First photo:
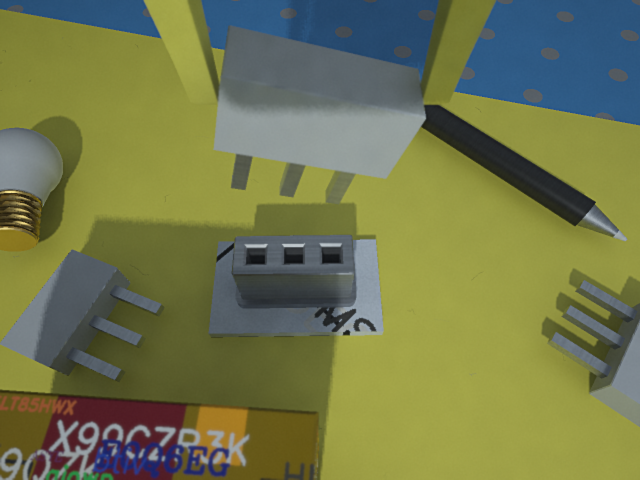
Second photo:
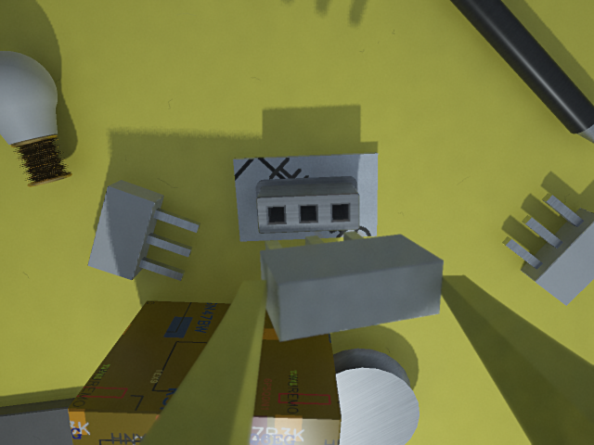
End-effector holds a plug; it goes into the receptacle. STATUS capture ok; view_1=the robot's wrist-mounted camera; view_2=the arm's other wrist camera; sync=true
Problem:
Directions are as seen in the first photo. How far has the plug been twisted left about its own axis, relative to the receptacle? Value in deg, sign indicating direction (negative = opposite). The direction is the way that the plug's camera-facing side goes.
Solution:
1
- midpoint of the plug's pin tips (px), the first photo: (286, 190)
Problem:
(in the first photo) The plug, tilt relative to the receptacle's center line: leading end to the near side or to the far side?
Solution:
far side
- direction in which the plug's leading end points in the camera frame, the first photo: [-0.26, 0.46, 0.85]
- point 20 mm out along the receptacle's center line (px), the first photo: (289, 221)
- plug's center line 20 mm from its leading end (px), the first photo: (304, 138)
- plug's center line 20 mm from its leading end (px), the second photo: (334, 267)
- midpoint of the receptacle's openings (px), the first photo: (293, 254)
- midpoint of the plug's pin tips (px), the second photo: (311, 241)
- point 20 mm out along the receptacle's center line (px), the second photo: (309, 230)
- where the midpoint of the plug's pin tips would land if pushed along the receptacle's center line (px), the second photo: (308, 211)
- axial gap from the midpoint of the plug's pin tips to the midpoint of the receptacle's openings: 33.6 mm
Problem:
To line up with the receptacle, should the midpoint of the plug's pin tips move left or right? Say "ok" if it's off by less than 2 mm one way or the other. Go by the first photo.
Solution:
ok
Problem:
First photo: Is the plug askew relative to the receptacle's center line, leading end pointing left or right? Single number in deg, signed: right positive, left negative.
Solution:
-15
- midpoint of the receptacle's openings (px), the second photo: (308, 213)
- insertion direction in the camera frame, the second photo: [0.00, -0.29, 0.96]
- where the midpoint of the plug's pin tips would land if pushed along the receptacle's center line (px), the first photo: (293, 252)
